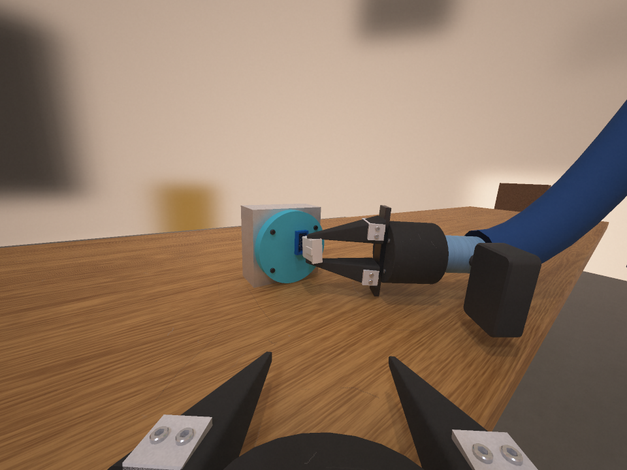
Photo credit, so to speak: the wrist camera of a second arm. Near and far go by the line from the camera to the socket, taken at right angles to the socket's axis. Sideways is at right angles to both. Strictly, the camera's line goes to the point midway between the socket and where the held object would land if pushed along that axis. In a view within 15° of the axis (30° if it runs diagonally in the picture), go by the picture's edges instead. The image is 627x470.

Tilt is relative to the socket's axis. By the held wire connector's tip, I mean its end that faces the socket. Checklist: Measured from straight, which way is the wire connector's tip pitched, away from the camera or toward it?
The tip is pitched 10° away from the camera.
